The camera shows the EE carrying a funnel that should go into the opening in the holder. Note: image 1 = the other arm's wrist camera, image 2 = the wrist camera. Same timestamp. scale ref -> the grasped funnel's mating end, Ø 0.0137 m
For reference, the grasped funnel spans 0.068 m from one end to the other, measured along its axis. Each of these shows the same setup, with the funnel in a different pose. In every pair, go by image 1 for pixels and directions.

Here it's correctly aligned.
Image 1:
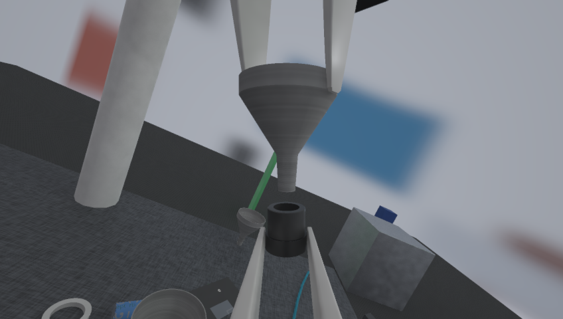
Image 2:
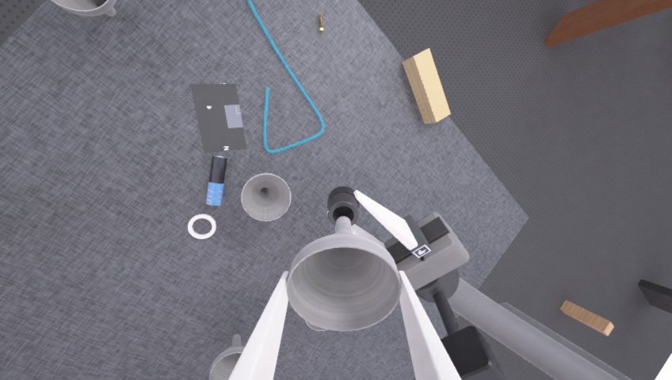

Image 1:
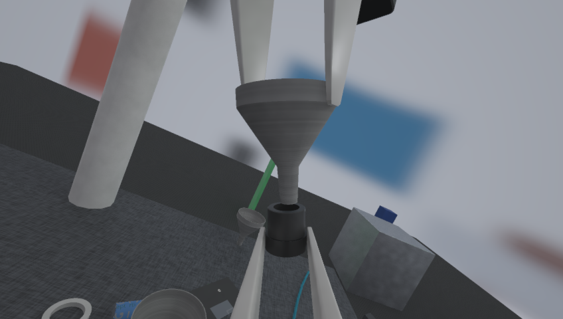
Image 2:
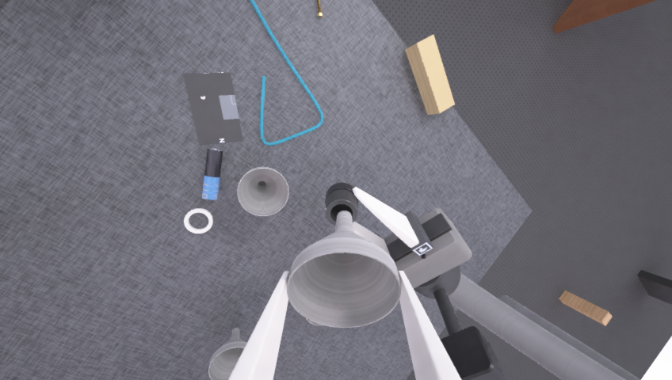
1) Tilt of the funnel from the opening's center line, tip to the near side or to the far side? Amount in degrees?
far side, 2 deg
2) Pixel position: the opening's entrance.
[286, 206]
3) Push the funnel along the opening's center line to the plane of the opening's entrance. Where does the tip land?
[288, 207]

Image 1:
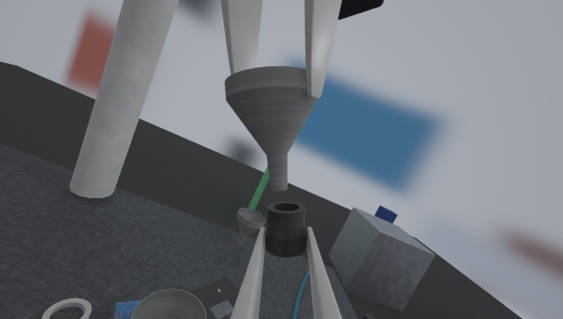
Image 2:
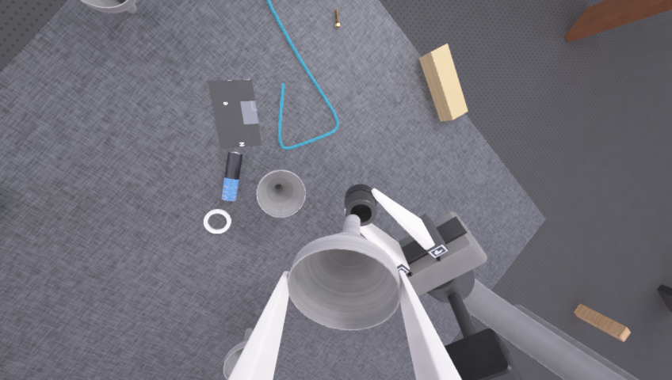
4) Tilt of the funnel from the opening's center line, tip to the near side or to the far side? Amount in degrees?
near side, 2 deg
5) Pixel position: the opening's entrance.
[286, 206]
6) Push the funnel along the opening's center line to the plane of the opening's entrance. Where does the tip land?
[279, 204]
